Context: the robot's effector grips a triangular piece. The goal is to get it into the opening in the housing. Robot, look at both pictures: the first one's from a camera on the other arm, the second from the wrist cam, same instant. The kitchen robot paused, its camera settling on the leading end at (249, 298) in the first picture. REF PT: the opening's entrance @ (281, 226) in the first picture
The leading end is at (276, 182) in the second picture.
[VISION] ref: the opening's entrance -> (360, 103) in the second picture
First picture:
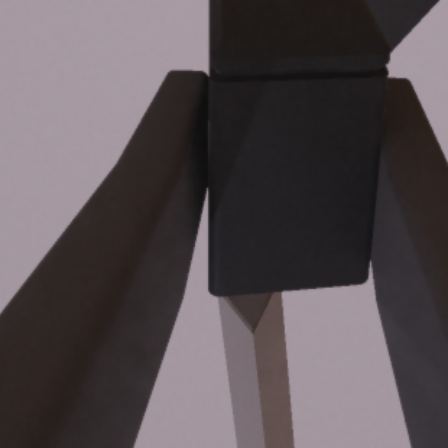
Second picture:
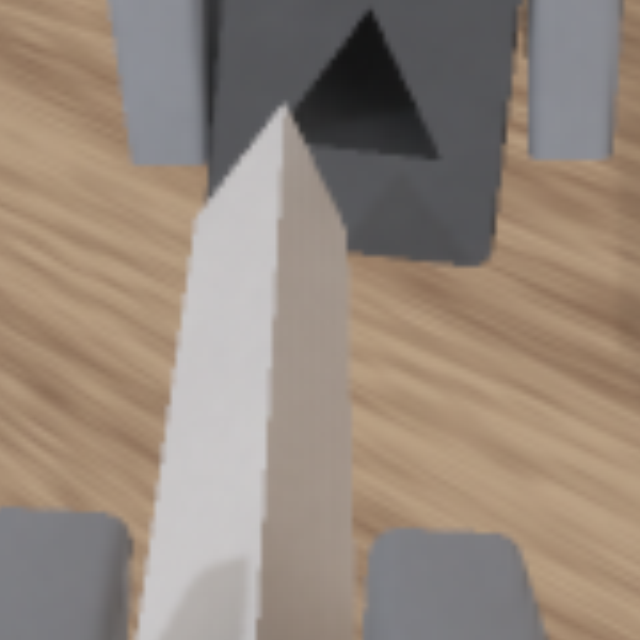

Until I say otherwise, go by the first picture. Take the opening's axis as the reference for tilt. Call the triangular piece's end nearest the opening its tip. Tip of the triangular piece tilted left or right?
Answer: Left
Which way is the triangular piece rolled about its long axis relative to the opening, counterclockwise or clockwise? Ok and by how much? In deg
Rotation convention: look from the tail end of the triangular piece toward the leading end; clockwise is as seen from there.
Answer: Clockwise, 1 degree
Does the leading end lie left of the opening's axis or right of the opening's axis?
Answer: Left
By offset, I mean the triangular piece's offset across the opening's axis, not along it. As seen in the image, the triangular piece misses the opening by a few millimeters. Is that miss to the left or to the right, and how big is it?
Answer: To the left, 5.0 mm
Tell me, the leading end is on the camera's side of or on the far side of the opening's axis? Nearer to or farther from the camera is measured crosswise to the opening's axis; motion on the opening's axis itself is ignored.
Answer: Far side
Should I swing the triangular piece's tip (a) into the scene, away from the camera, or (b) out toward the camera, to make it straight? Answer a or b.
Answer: a
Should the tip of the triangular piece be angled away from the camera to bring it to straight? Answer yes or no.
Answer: yes
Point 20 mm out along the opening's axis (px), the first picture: (277, 319)
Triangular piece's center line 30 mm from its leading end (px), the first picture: (262, 412)
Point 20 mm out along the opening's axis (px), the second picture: (337, 179)
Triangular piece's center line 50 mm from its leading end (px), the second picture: (257, 505)
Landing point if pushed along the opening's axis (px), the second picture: (300, 118)
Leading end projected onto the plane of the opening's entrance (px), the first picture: (252, 220)
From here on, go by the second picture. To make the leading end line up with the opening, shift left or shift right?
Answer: Right
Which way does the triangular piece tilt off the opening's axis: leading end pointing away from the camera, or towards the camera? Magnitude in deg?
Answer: Towards, 1 degree
